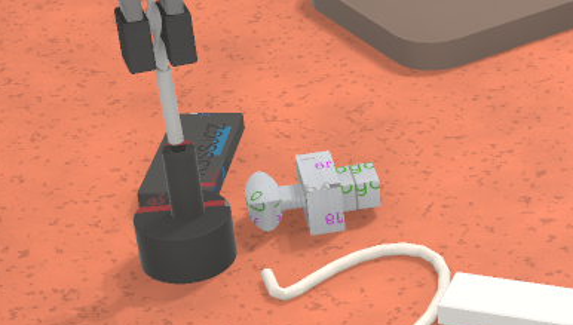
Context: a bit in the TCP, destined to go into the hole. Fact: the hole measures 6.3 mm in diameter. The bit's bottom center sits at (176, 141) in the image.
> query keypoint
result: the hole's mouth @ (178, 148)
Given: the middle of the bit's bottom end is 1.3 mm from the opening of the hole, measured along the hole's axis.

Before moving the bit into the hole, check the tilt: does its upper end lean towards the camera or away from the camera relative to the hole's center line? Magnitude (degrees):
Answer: 2 degrees towards
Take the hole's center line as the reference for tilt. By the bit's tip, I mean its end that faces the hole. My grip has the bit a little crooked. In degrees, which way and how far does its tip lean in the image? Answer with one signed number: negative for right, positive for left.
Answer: -2°
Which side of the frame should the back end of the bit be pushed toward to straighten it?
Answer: Right
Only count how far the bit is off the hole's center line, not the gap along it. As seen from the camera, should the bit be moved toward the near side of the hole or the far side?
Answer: near
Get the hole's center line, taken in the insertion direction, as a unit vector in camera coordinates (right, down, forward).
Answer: [0.06, 0.83, 0.56]
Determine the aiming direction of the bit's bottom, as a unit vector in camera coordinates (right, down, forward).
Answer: [0.08, 0.81, 0.58]
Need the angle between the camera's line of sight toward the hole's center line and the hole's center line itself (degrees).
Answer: 62
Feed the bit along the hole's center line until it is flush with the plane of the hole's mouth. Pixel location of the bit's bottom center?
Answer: (176, 144)
